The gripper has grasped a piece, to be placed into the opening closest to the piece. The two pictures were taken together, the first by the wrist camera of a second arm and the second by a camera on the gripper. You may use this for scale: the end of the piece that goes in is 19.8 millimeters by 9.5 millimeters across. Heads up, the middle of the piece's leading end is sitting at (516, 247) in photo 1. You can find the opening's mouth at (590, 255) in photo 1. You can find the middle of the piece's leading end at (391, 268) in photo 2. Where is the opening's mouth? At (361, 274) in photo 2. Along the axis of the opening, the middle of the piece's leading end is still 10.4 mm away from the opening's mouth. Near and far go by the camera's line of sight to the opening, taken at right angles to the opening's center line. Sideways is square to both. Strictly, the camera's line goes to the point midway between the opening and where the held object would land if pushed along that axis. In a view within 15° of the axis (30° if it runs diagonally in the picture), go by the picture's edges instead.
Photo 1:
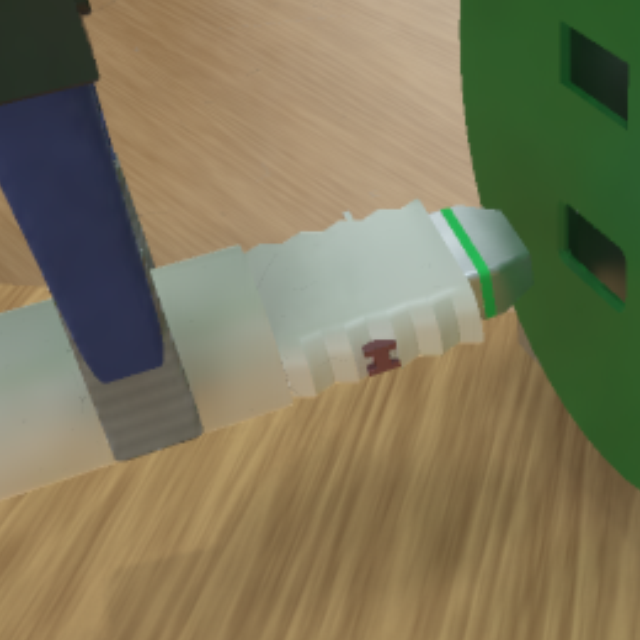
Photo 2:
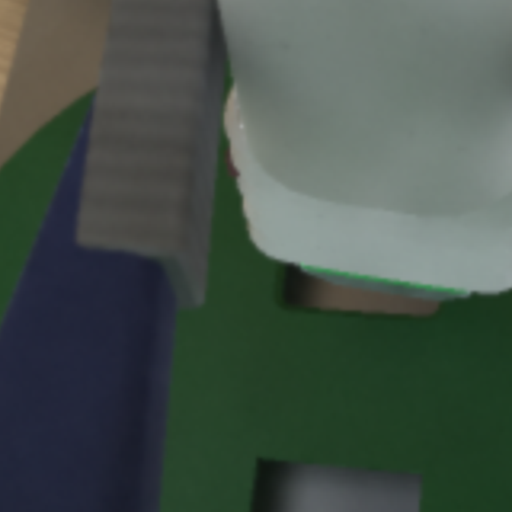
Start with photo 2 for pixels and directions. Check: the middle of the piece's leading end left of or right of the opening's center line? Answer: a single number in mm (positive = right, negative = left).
3.5
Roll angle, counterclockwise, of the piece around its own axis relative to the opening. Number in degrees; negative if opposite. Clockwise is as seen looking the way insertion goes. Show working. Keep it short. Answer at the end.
Across its tip, its midline runs from (333, 258) to (449, 276)
Matched to the opening, that would run from (333, 262) to (449, 273)
So it's rolled about 4° clockwise
Answer: -4
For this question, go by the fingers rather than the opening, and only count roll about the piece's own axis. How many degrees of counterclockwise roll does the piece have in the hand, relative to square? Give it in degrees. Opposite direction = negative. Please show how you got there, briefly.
Across its tip, its midline runs from (333, 258) to (449, 276)
Square in the fingers, that would run from (332, 267) to (450, 267)
So it's rolled about 10° clockwise
Answer: -10
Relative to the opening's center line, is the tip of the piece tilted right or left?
left
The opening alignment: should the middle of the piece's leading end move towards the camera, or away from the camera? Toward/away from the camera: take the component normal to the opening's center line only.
away
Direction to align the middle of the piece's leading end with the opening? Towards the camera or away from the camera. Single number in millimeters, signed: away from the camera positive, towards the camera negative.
4.4
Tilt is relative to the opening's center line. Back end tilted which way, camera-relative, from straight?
Away from the camera.
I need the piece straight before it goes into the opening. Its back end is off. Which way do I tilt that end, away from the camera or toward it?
Toward the camera.
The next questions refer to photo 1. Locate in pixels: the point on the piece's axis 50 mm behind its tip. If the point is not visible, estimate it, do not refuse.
(198, 344)
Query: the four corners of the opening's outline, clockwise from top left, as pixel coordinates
(560, 202), (623, 256), (622, 310), (560, 254)
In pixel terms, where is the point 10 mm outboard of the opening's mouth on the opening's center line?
(534, 270)
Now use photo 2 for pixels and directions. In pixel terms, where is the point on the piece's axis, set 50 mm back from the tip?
(391, 59)
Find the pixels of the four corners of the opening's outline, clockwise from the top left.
(289, 233), (443, 243), (437, 314), (278, 302)
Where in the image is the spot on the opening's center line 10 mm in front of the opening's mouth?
(348, 253)
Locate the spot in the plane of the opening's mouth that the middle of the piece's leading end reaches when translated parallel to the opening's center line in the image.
(402, 288)
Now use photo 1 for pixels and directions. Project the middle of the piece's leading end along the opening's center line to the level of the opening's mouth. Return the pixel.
(574, 232)
